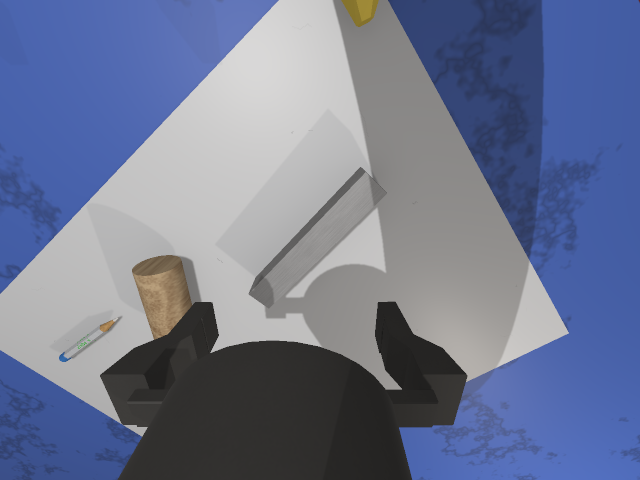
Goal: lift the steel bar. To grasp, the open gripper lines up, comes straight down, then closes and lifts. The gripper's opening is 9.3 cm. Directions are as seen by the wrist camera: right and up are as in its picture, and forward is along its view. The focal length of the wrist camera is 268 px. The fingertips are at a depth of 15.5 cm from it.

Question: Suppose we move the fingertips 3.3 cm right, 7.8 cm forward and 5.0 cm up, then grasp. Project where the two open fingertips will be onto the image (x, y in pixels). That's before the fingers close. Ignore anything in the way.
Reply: (288, 234) and (395, 234)

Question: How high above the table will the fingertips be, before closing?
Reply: 0.7 cm

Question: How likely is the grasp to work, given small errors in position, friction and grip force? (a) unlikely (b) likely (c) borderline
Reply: c
